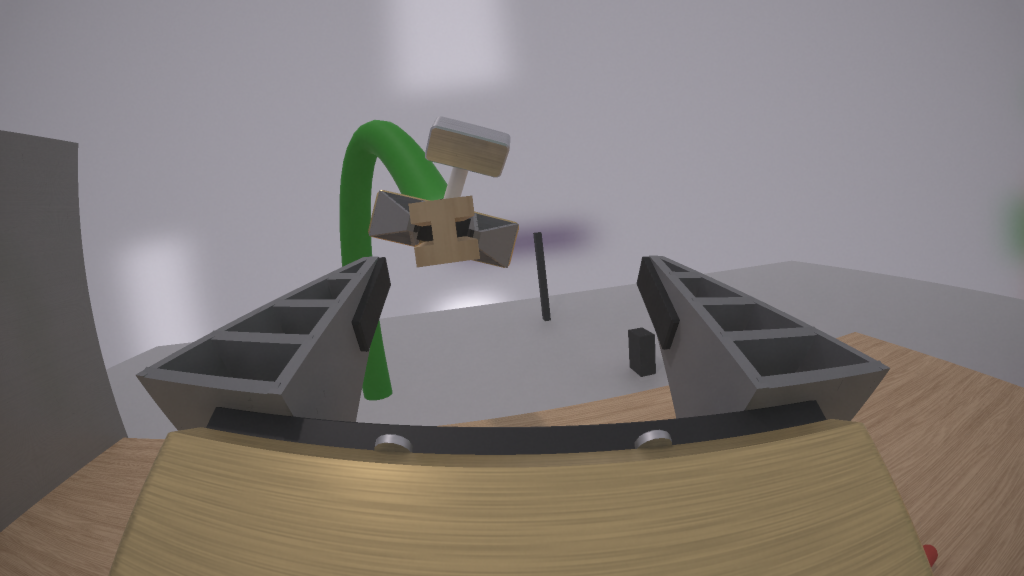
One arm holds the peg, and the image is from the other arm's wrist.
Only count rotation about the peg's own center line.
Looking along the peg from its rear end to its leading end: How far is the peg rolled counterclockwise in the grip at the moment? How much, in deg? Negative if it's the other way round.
-21
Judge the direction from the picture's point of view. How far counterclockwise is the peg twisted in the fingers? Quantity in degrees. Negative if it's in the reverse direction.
+21
